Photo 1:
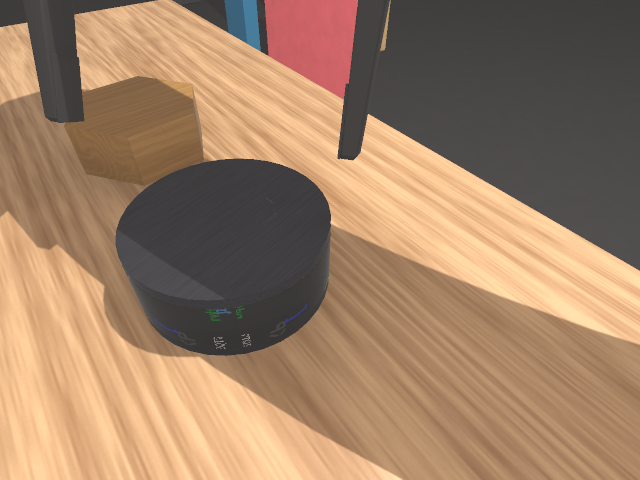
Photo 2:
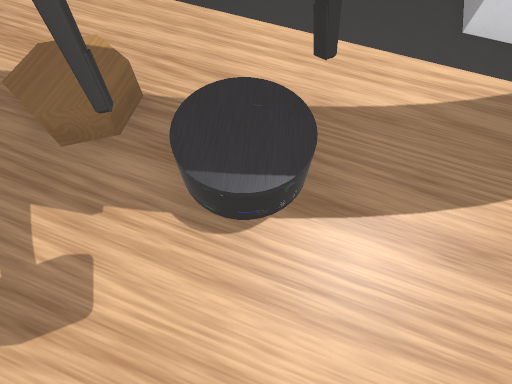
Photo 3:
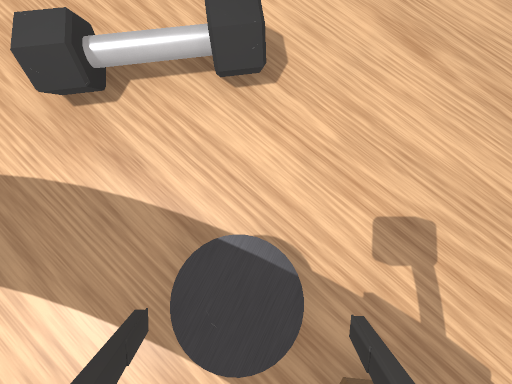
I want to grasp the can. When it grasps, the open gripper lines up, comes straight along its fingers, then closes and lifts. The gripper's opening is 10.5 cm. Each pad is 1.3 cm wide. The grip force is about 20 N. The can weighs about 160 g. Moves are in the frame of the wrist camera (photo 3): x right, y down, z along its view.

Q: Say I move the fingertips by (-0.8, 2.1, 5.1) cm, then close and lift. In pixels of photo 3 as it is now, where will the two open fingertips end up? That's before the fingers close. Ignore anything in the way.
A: (164, 315) and (314, 320)

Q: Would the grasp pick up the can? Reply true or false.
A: true
